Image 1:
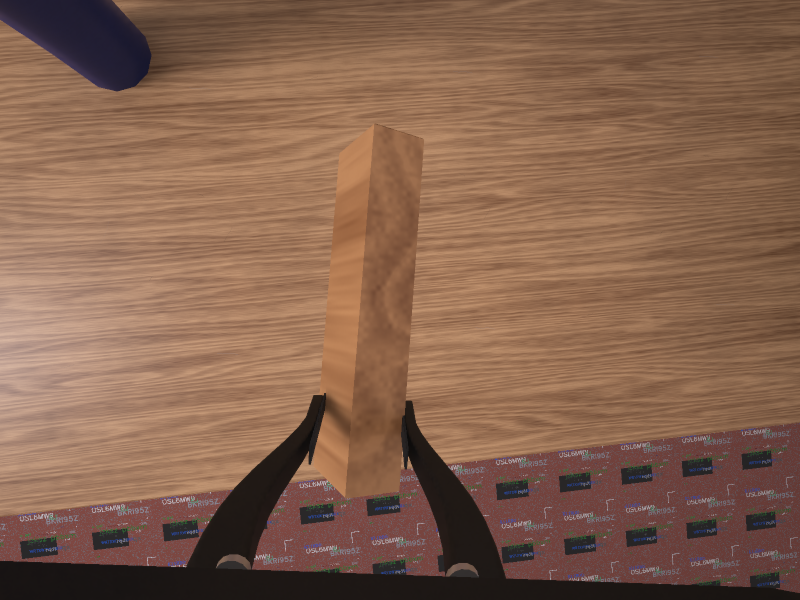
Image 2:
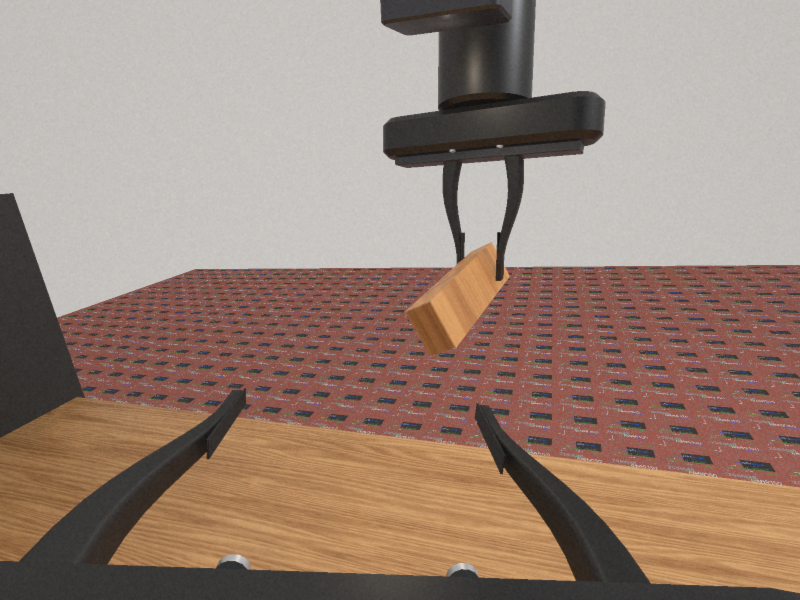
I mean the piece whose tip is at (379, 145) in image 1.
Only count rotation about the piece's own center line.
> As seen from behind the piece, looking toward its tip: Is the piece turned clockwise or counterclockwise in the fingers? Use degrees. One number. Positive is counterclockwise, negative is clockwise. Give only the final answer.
-25
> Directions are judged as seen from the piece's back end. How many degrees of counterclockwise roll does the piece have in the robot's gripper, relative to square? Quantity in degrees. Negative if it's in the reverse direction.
-25
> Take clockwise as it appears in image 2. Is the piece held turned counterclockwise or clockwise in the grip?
Counterclockwise
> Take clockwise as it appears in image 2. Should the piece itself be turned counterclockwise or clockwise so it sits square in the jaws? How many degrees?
Clockwise, 25°
